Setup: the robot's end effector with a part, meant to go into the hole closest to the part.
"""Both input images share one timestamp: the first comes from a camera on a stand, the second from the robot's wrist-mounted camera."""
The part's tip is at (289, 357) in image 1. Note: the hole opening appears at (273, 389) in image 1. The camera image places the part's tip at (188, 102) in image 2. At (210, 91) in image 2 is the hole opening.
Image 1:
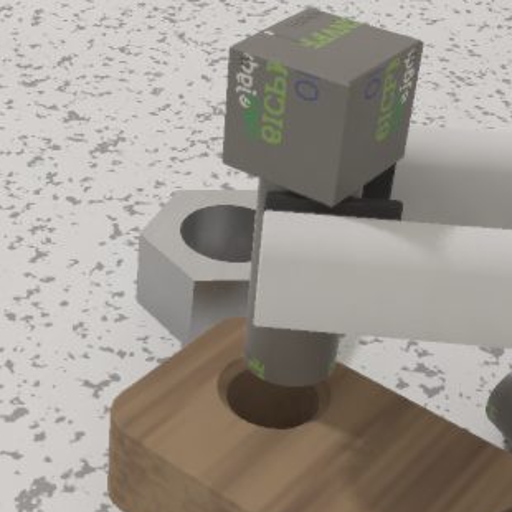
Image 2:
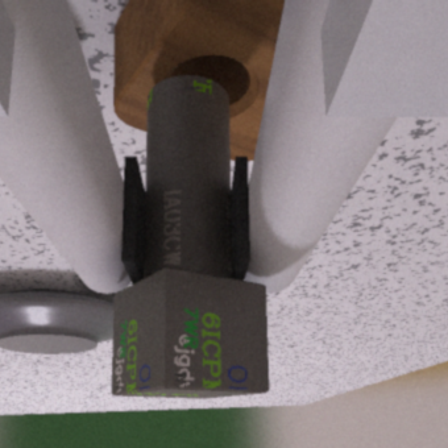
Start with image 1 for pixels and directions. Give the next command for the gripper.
Swing the part's tail end 2 deg right, pivoting on its tip. Shift the part 2.0 mm left and 5.2 mm to the near side. Then guide it straight in.

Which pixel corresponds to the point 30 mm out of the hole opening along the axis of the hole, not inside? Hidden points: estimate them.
(294, 266)

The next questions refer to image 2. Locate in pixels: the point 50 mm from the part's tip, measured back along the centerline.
(187, 320)

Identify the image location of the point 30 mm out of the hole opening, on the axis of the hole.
(215, 210)

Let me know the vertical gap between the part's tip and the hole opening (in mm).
4.5 mm

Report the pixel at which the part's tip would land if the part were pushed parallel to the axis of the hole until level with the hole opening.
(187, 85)

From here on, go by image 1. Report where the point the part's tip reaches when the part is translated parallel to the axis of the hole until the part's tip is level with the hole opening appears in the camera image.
(286, 374)

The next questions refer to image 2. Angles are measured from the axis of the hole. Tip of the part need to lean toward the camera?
No

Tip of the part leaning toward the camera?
Yes

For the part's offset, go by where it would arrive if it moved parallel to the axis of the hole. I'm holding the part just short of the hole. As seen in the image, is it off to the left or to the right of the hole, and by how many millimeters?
To the left, 5.0 mm
